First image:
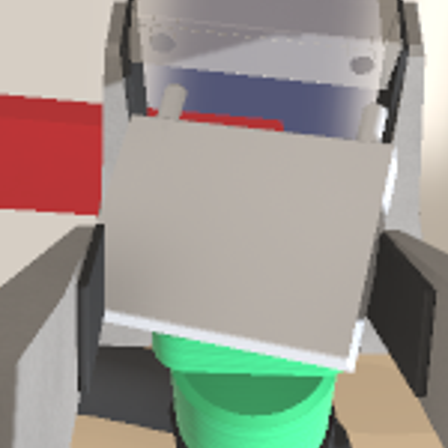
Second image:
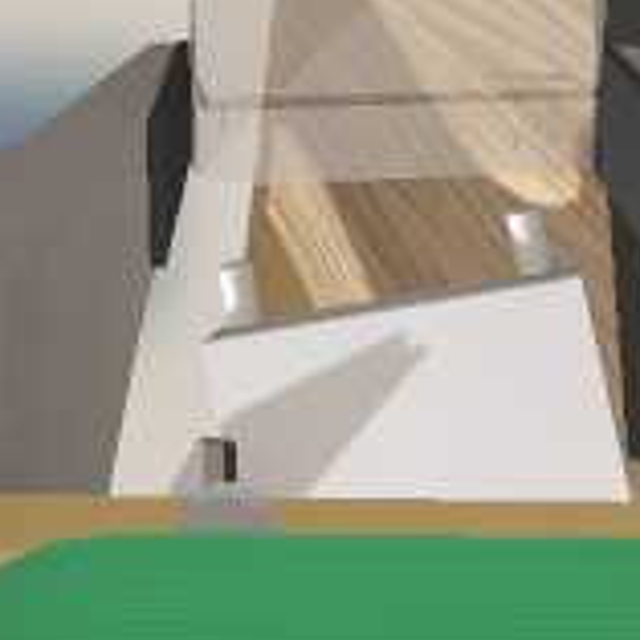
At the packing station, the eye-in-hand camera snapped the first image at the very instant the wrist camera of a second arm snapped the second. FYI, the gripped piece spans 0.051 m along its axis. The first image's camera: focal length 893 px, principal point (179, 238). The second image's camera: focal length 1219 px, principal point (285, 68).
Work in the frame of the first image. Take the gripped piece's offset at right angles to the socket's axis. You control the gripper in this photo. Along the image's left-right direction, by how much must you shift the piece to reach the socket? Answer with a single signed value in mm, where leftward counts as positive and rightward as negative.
+2.2 mm
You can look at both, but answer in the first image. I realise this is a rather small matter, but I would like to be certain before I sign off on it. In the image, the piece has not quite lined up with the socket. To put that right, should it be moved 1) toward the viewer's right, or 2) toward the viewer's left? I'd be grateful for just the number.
2
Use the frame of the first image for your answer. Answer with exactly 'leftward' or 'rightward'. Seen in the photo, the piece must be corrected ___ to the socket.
leftward
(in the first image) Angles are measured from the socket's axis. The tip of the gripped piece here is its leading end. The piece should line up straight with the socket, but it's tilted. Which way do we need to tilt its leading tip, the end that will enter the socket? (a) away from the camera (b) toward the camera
a
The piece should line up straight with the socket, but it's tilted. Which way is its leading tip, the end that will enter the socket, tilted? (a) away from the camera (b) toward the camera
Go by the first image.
b
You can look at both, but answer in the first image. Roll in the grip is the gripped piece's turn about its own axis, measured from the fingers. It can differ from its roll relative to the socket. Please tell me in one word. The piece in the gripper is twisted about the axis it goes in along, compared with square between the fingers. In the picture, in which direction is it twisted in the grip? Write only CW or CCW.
CCW
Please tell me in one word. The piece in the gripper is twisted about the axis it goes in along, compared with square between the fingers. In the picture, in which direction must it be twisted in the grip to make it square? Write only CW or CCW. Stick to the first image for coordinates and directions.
CW
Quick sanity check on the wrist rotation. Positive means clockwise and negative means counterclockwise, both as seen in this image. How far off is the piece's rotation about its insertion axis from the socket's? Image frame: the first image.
-18°
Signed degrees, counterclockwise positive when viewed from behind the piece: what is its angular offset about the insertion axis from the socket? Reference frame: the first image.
+18
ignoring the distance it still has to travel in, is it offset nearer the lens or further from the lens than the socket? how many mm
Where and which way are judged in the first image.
further from the lens, 2.4 mm
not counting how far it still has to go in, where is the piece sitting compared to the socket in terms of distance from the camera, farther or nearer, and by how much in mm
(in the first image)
farther, 2.4 mm
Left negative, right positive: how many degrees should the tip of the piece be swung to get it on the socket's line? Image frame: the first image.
-13°
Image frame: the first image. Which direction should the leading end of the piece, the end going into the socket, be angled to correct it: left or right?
left
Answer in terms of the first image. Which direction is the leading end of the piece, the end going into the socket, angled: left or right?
right
